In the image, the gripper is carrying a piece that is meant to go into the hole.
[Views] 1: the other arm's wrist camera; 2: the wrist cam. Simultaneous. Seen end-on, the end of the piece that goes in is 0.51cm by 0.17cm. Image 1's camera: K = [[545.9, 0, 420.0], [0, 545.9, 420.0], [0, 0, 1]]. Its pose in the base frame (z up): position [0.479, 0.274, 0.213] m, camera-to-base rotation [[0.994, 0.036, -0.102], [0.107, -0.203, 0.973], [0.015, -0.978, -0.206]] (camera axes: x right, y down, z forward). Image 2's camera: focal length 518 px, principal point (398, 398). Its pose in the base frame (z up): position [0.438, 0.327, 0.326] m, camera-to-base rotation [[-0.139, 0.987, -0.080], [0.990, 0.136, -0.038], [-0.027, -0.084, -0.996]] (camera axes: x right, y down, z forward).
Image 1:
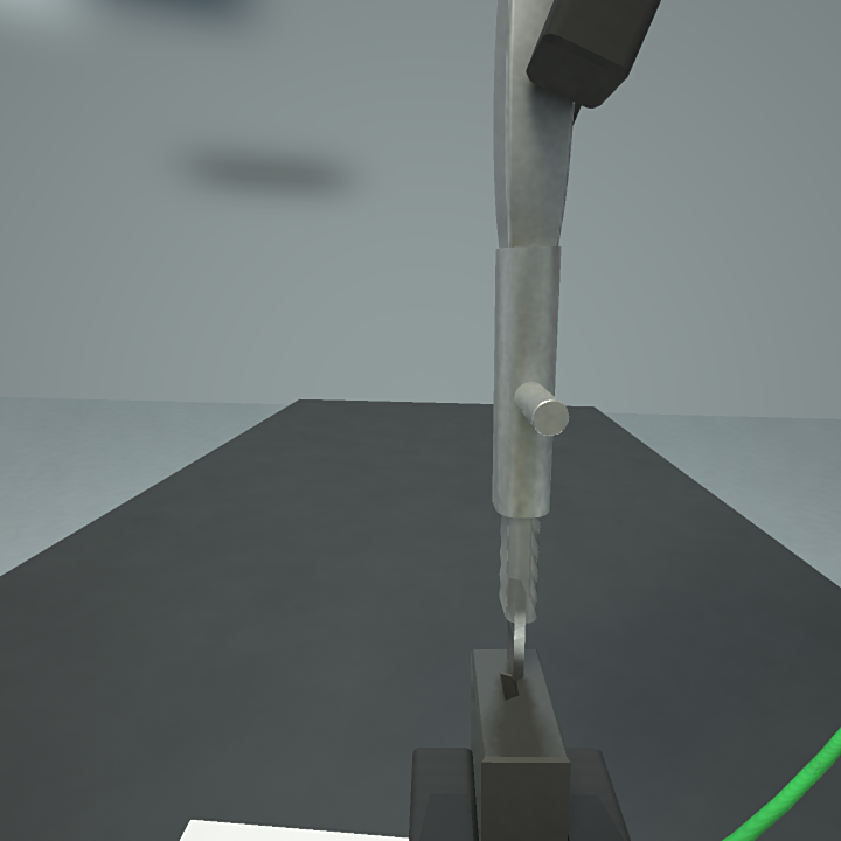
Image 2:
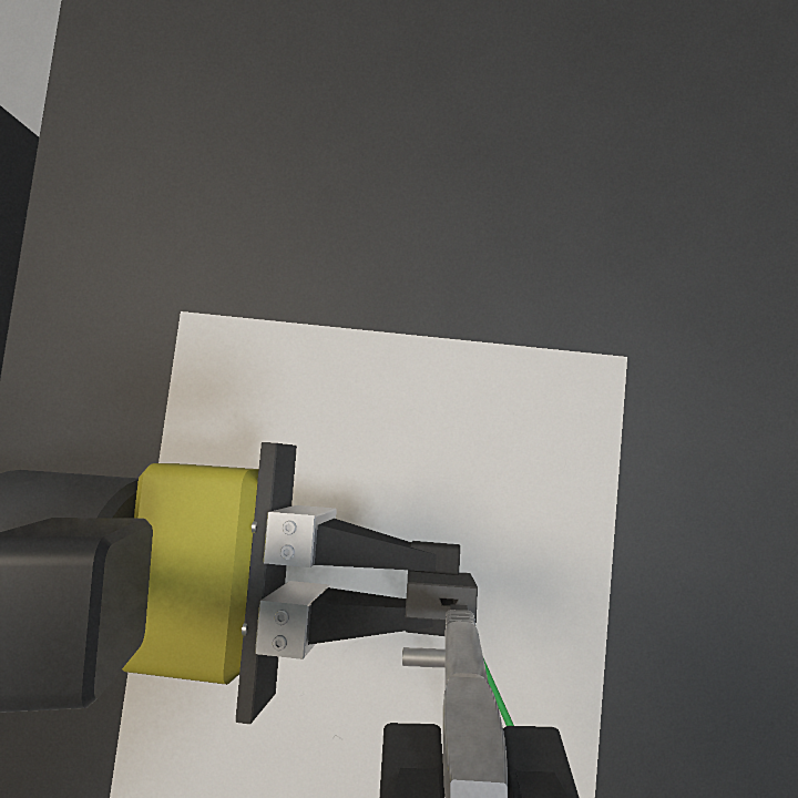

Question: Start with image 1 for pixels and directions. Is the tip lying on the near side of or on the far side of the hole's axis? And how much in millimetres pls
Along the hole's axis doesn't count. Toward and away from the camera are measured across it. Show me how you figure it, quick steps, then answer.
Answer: Image 1: tip at (515, 669), hole at (510, 685)
Image 2: tip at (458, 607), hole at (448, 602)
Let g be the gap along the axis, d the offset away from image 1's camera, and s the offset to the right in image 1
s ≈ 0.7 mm
In image 1 it looks 2.2 mm out along the axis: 0.79 g + 0.61 d = 2.2
In image 2 it looks 2.6 mm across the axis (right is positive): 0.9 d - 0.44 s = 2.6
Solving: g = 0.3 mm, d = 3.2 mm
=> far side, 3.2 mm
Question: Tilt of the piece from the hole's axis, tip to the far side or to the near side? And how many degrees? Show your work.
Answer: If it were straight, the piece would be seen about 54° from end-on
It's seen about 50° from end-on
Its back end leans 54 - 50 = 4° to the near side, so its tip points to the far side
=> far side, 4°
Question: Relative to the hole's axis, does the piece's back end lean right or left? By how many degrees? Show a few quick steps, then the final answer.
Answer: Tip at (515, 669)
50 mm back along its center line: (525, 335)
If it were straight, that would be at (521, 333)
The difference has a component of 3.5 px right
At about 7.89 px/mm, that's 3.5 / 7.89 = 0.4 mm
Its back end leans asin(0.4 / 50) = 0° that way
=> 0°
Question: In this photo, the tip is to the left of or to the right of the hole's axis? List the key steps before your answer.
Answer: Tip at (515, 669), hole at (510, 685)
Gap along the axis ≈ 0.3 mm
Pushed straight in, it lands at (515, 671)
Its miss has a component of 5.0 px right
Scale that way ≈ 6.89 px/mm
Offset = 5.0 / 6.89 = 0.7 mm
=> right
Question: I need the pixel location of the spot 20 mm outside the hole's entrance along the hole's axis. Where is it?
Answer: (512, 557)
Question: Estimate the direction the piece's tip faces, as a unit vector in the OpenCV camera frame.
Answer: [0.02, 0.96, 0.26]
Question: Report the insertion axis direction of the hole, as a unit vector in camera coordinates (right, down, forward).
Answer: [0.02, 0.98, 0.21]
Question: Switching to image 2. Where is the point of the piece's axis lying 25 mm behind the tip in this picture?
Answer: (461, 633)
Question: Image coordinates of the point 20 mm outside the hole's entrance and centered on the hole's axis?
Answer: (453, 622)
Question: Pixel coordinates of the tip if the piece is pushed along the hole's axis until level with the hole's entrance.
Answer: (458, 607)
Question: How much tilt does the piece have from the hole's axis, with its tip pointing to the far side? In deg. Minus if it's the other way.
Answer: +1
